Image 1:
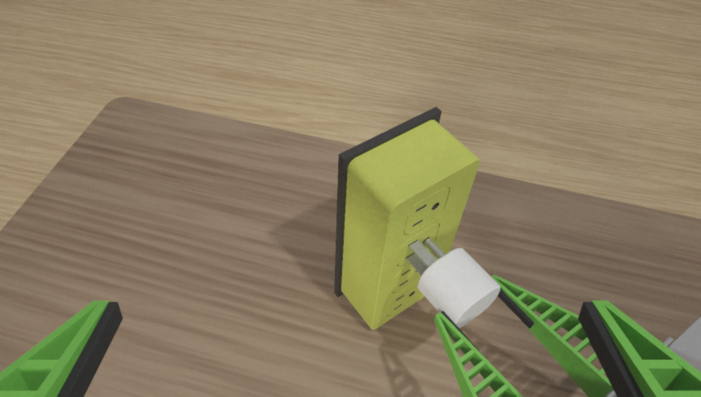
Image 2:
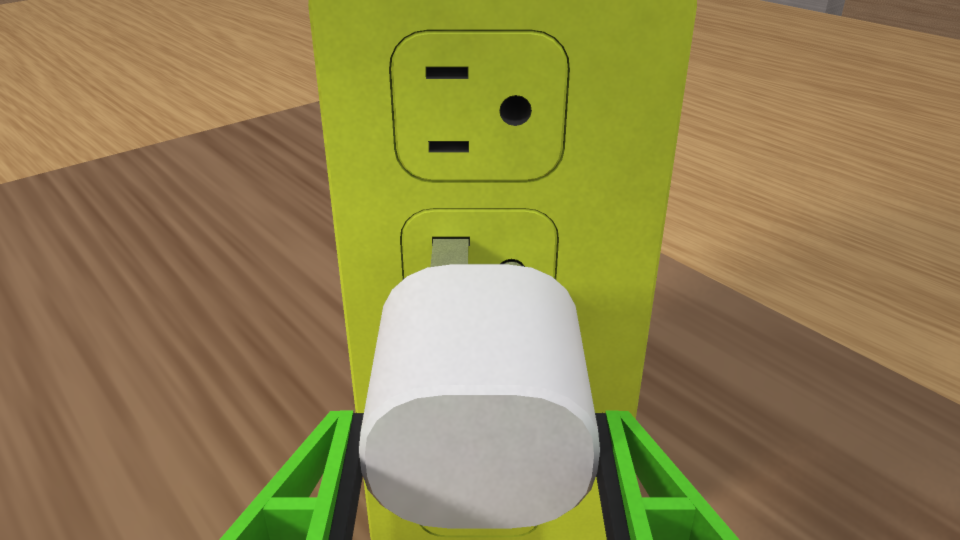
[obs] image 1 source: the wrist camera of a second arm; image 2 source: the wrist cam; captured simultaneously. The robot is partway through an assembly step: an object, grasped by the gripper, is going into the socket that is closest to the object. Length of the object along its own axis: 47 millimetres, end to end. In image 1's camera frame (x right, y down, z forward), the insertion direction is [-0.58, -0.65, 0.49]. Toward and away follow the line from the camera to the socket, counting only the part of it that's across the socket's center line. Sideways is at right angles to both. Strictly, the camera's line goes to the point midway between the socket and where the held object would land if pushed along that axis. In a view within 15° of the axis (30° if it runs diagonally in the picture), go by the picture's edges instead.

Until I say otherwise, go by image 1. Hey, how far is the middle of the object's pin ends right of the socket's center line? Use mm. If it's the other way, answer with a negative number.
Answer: 0.0
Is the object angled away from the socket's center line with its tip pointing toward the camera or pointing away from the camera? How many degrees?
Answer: 0°
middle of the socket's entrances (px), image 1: [418, 245]
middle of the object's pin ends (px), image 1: [418, 245]
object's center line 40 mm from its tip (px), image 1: [468, 298]
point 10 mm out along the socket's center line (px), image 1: [430, 257]
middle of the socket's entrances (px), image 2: [479, 270]
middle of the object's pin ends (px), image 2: [479, 271]
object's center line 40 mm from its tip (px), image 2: [479, 426]
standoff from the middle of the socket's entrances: 0.1 mm
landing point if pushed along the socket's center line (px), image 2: [479, 270]
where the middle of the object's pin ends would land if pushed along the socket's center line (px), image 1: [418, 245]
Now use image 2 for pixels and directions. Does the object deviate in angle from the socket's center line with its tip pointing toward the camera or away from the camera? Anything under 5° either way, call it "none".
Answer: none
